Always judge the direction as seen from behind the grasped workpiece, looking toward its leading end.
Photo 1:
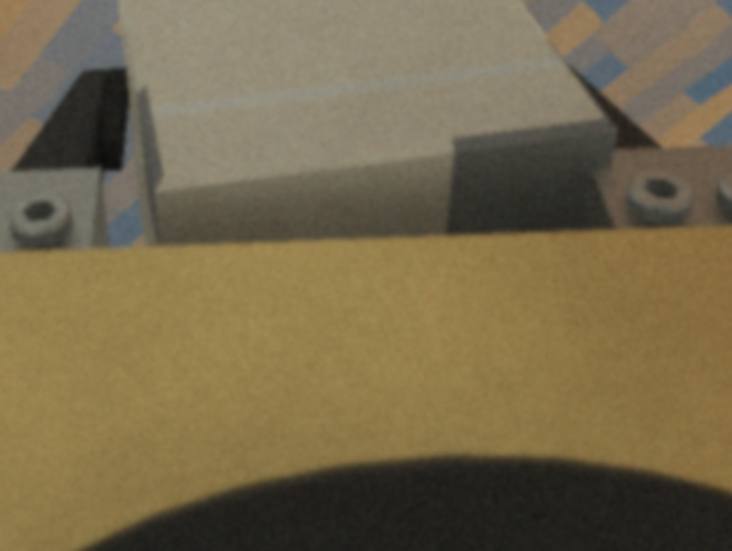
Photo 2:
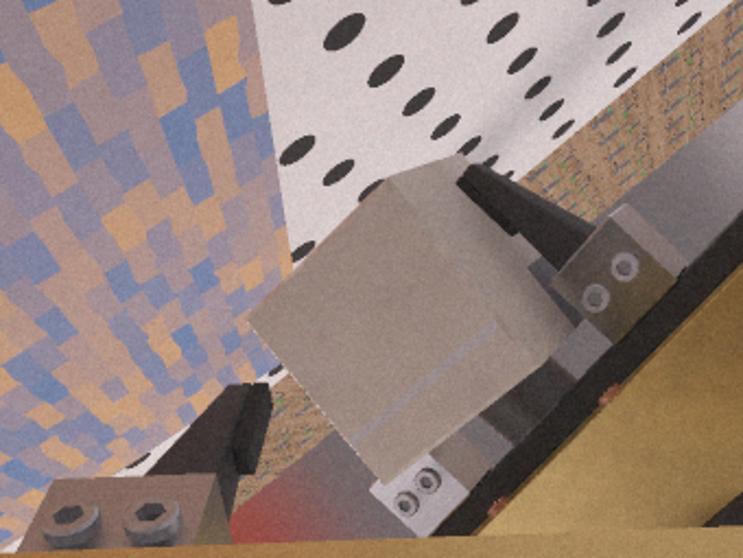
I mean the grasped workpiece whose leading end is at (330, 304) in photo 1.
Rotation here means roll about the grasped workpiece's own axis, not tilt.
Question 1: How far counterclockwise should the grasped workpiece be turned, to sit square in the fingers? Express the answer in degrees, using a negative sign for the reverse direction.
-9

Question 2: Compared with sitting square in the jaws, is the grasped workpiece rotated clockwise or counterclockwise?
counterclockwise
